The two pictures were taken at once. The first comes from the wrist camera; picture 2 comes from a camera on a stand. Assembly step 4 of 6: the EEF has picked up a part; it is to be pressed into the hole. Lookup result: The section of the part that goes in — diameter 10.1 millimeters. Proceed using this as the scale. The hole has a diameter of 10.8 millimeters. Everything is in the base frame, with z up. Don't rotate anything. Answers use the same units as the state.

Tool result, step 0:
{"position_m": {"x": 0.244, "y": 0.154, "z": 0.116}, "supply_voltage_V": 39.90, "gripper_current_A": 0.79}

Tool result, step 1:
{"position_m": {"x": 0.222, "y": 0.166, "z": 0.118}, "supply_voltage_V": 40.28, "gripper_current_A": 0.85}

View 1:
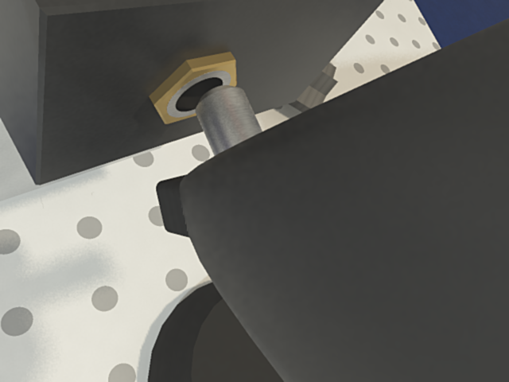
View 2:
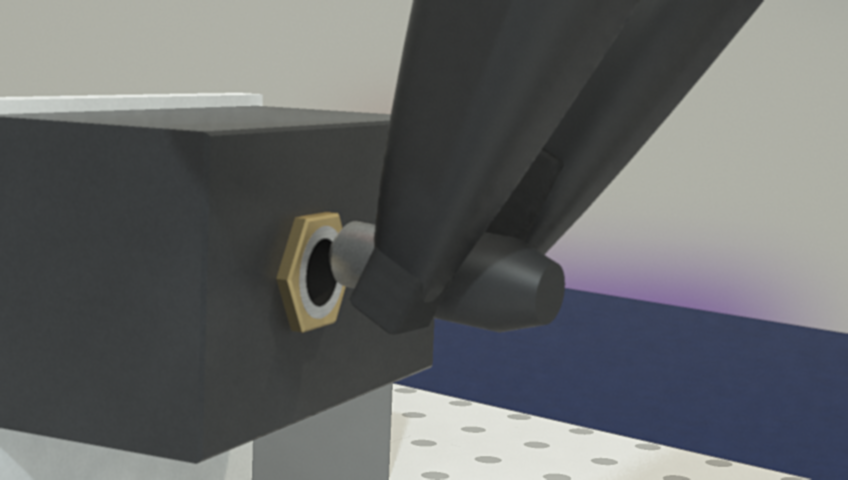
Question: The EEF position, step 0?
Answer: {"x": 0.244, "y": 0.154, "z": 0.116}
